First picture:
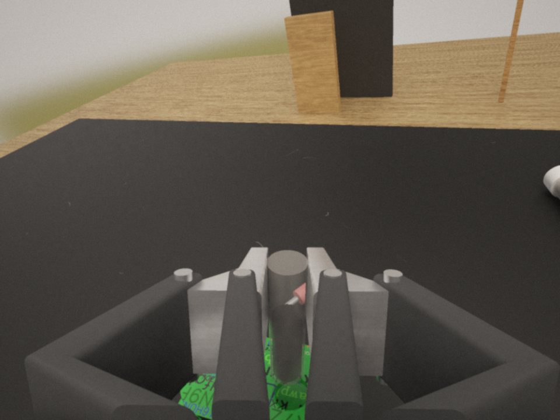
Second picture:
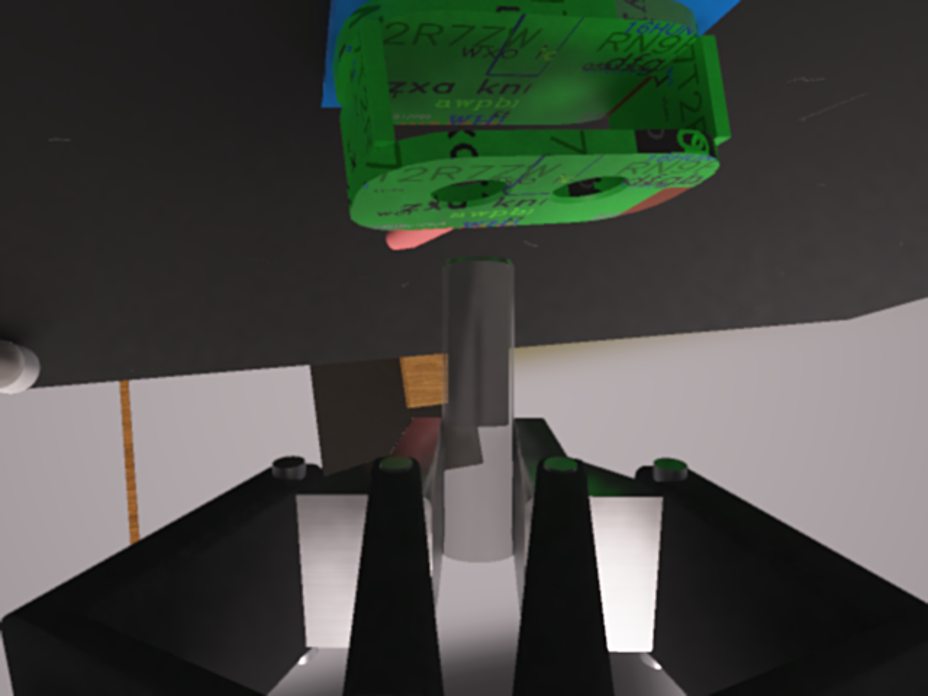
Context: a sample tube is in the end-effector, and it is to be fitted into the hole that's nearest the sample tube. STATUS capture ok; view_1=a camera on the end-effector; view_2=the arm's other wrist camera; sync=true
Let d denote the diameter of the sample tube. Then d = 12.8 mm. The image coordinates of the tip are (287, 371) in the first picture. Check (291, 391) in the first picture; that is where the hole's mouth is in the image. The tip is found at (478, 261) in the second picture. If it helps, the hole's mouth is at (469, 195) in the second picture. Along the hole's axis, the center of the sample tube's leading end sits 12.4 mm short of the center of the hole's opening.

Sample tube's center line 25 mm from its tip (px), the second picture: (478, 399)
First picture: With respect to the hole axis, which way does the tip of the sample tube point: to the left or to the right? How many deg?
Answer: 7.7 deg left
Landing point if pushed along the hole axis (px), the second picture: (469, 195)
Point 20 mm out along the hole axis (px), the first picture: (284, 358)
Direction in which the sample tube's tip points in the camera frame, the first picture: [0.01, 0.88, 0.48]
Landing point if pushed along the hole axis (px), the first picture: (291, 391)
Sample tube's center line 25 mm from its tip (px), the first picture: (287, 324)
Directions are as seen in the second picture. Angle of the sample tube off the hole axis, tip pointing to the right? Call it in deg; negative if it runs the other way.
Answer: 7.6
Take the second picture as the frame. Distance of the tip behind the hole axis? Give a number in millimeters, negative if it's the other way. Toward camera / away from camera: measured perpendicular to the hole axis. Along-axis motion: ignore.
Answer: 0
